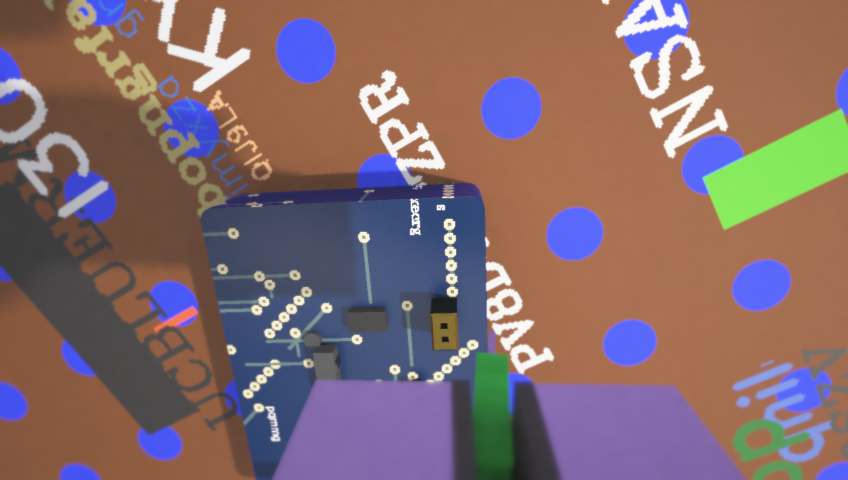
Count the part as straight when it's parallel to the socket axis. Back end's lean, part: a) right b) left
b
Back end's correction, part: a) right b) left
a
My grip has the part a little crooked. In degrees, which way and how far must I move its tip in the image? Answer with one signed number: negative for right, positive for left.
5°
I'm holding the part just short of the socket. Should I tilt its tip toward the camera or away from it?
Away from the camera.
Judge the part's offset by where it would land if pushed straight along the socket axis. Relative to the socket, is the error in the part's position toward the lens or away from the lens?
Toward the lens
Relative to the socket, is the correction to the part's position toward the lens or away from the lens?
Away from the lens
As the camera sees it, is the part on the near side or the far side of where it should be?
the near side
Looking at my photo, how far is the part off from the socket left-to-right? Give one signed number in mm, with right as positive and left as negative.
+6.8 mm
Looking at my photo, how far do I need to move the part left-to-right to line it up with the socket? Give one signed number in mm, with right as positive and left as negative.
-6.8 mm
